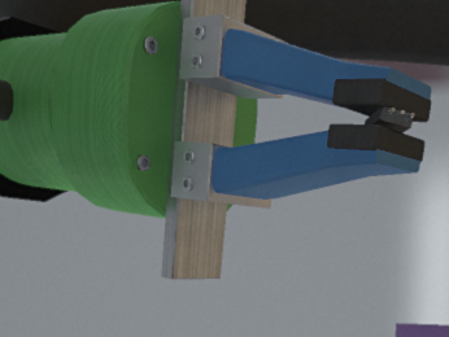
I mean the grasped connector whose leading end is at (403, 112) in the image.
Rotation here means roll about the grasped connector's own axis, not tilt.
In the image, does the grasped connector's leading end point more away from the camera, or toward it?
Toward
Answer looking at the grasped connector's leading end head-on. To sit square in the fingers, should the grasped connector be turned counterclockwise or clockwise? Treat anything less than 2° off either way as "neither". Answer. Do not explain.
Counterclockwise
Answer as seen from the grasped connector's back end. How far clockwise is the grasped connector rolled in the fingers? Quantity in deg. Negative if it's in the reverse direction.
-7
